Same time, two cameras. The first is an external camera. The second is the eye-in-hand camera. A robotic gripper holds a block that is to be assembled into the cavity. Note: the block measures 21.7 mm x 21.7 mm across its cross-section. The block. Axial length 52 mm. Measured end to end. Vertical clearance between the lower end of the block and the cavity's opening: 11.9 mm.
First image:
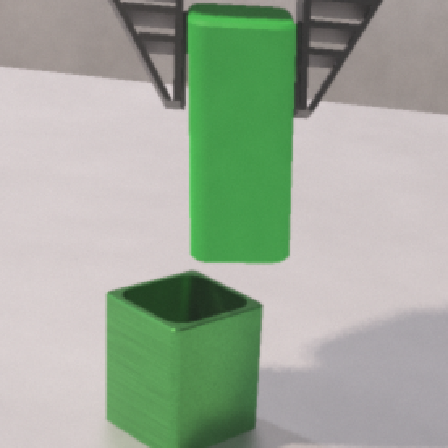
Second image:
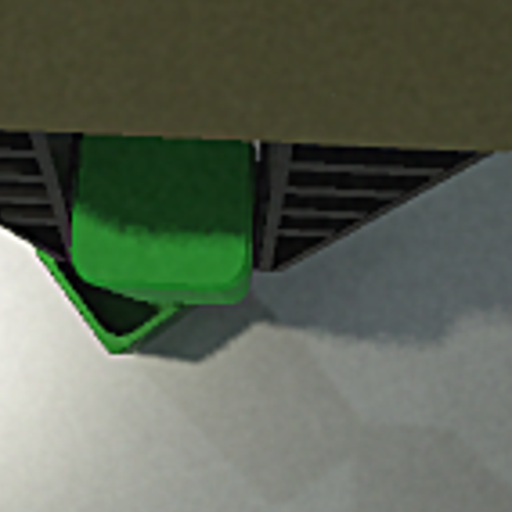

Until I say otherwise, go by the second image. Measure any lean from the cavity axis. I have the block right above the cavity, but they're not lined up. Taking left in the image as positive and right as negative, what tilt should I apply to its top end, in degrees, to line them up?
-2°
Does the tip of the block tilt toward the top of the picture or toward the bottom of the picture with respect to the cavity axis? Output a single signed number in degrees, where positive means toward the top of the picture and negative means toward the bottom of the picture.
1
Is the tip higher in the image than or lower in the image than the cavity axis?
higher
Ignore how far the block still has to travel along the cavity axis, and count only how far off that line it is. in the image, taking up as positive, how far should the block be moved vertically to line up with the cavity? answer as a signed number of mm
-2 mm
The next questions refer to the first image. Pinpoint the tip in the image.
(239, 246)
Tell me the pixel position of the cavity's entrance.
(185, 298)
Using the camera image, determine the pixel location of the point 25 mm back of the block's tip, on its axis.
(240, 138)
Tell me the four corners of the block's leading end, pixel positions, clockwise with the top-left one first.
(193, 229), (280, 231), (286, 263), (193, 263)
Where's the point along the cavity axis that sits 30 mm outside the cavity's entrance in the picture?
(189, 169)
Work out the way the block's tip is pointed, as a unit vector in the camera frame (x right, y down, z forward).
[-0.09, 0.90, 0.43]
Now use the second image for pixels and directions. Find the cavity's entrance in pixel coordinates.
(128, 261)
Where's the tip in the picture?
(189, 241)
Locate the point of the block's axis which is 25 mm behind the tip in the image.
(179, 224)
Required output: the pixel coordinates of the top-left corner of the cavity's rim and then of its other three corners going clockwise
(42, 248), (141, 177), (213, 274), (114, 346)
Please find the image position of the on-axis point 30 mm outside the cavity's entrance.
(111, 243)
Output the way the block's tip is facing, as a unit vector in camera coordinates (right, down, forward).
[0.03, 0.02, 1.00]
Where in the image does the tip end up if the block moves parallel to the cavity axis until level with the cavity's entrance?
(191, 248)
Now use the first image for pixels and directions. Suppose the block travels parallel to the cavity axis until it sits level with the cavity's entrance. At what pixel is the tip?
(236, 294)
